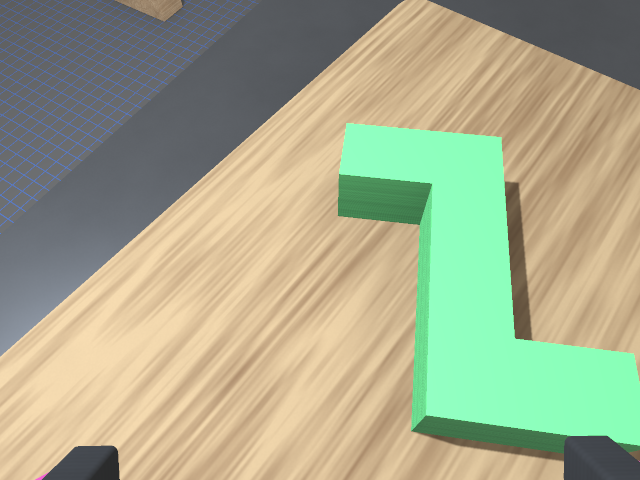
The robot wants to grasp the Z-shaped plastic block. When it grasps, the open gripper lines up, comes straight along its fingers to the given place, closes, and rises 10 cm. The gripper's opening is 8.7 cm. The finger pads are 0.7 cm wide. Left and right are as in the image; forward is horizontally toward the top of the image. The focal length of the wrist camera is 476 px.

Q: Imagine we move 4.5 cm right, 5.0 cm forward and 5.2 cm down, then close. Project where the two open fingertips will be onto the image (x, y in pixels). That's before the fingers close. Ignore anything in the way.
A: (340, 319) and (594, 313)

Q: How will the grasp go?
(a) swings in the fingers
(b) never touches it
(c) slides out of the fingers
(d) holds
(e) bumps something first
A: d

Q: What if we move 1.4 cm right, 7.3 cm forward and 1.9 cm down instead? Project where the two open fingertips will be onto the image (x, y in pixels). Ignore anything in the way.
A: (238, 212) and (522, 205)

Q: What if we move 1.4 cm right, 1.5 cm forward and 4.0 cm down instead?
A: (232, 424) and (539, 417)

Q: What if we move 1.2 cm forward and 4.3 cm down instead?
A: (185, 435) and (488, 428)

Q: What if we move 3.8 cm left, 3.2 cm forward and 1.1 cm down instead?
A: (16, 333) and (360, 326)
